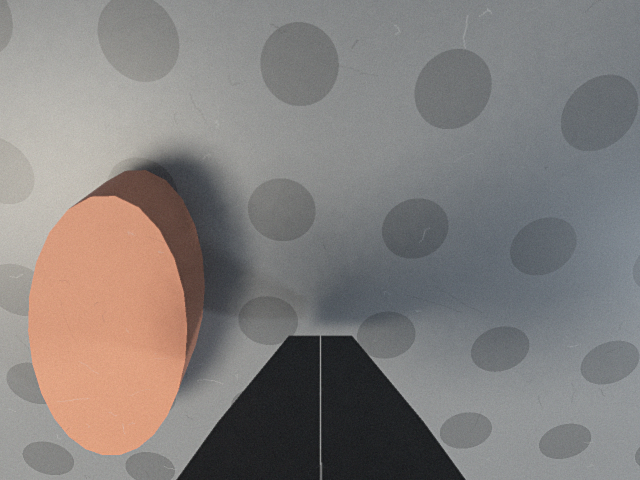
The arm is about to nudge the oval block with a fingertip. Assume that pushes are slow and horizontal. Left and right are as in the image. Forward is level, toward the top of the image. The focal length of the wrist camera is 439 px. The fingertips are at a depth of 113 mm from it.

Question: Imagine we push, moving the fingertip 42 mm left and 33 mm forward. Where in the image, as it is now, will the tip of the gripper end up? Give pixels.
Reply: (132, 226)

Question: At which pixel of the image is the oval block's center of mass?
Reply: (122, 323)

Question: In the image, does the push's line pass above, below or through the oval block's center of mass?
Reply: Above it

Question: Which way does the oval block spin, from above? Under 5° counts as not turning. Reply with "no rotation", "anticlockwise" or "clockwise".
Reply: anticlockwise
